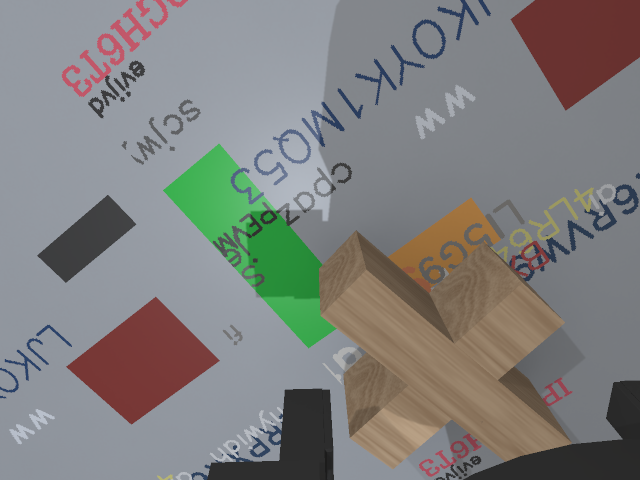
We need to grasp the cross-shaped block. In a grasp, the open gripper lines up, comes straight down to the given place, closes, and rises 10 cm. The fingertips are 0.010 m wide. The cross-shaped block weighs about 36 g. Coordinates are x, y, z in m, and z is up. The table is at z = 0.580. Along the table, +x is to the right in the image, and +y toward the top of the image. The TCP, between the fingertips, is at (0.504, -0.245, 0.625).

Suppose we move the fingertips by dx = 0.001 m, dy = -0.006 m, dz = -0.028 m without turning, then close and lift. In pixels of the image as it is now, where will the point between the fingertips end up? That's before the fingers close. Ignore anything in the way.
(440, 356)

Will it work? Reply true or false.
true

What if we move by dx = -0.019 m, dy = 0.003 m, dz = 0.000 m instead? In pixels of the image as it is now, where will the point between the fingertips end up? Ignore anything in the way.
(386, 392)
